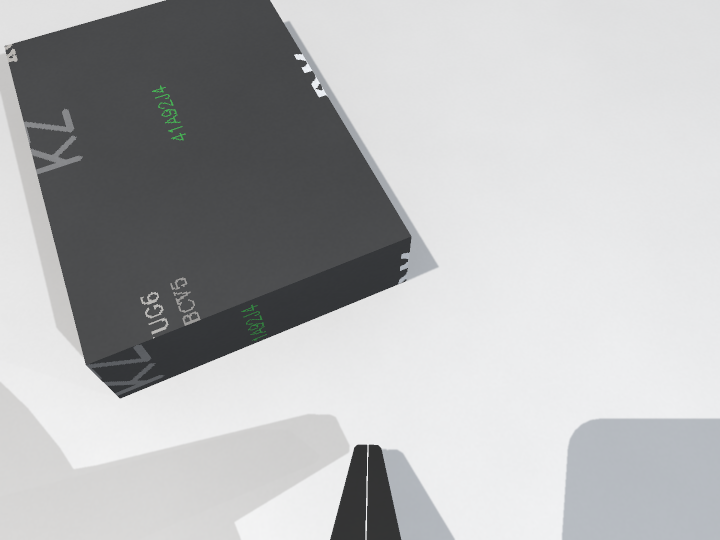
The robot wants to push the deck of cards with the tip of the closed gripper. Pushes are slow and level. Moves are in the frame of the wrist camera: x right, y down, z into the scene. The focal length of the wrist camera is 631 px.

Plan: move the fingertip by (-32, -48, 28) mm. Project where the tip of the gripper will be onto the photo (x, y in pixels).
(224, 209)

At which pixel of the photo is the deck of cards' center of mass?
(196, 158)

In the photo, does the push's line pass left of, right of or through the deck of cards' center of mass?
Through it

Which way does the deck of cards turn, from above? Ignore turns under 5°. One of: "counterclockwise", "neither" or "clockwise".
neither
